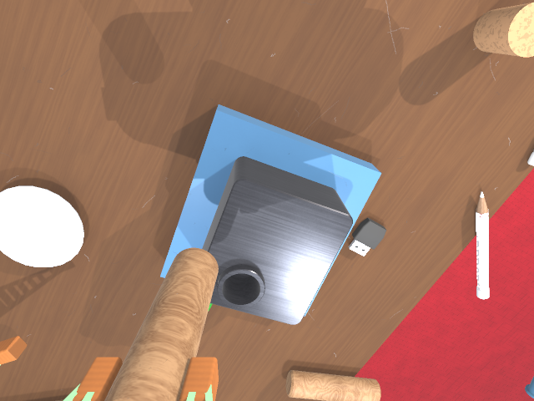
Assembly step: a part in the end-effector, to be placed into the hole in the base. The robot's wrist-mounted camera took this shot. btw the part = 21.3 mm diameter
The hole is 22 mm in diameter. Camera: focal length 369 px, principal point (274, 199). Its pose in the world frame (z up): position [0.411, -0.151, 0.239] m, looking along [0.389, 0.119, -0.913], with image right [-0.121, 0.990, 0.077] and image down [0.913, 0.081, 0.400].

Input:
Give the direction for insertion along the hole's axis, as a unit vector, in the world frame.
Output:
[0.00, 0.00, -1.00]

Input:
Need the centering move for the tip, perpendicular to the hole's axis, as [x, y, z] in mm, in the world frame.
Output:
[31.4, 23.7, 0.0]

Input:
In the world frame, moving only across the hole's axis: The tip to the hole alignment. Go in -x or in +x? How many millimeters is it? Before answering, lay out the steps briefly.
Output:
Move right ≈ 24.1 mm, along [0.01, 1.00, 0.00]
Move away from the camera ≈ 31.1 mm, along [1.00, -0.01, 0.00]
x: 24.1 × 0.01 + 31.1 × 1.0 = 31.3 mm
Answer: +x, 31.3 mm

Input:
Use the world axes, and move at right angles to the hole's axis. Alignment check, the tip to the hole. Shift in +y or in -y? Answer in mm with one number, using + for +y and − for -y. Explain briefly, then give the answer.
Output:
Move right ≈ 24.1 mm, along [0.01, 1.00, 0.00]
Move away from the camera ≈ 31.1 mm, along [1.00, -0.01, 0.00]
y: 24.1 × 1.0 + 31.1 × -0.01 = 23.8 mm
Answer: +23.8

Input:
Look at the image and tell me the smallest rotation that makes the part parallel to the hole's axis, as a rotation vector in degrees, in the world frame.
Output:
[-5, 2, 0]

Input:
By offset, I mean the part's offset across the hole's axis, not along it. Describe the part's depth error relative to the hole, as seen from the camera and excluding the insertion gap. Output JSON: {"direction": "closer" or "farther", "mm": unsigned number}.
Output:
{"direction": "closer", "mm": 31.1}

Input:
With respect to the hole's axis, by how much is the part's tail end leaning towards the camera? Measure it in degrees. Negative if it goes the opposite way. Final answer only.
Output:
+2

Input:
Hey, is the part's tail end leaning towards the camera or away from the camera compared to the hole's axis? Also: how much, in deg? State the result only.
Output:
Towards, 2°

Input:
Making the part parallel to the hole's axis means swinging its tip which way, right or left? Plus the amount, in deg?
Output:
Left, 5°

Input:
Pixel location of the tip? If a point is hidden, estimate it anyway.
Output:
(196, 266)

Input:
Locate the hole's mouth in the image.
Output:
(241, 289)

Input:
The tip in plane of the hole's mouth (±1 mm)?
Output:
No

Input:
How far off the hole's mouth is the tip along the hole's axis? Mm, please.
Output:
25.6 mm

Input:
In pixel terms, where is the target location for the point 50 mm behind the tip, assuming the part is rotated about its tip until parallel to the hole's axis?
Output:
(179, 347)

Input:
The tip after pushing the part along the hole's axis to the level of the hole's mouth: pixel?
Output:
(201, 239)
